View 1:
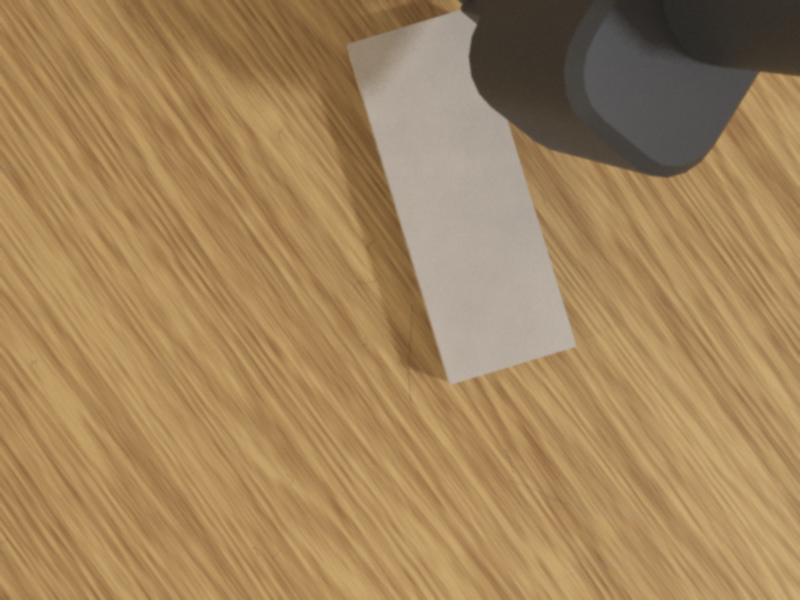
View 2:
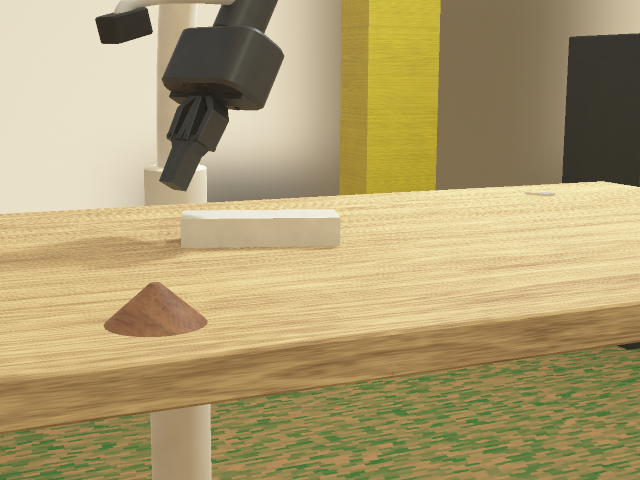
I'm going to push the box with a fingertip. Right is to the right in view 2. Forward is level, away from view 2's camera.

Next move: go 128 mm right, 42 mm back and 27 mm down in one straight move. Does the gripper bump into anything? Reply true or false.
true
